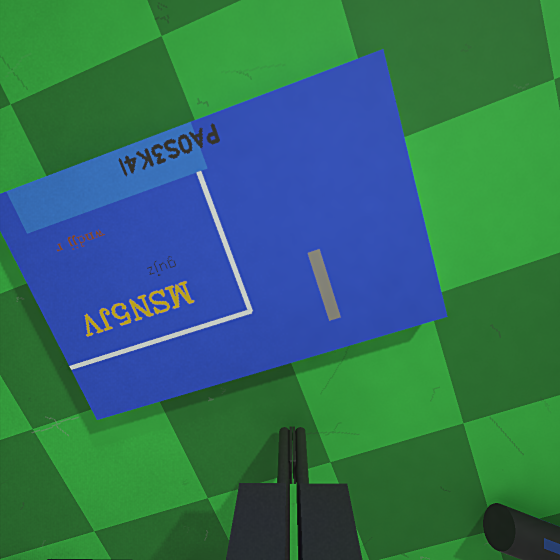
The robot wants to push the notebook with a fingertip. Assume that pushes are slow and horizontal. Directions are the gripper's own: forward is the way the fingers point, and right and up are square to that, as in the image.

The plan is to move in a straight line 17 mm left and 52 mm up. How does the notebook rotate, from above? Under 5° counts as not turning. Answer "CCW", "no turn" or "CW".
no turn
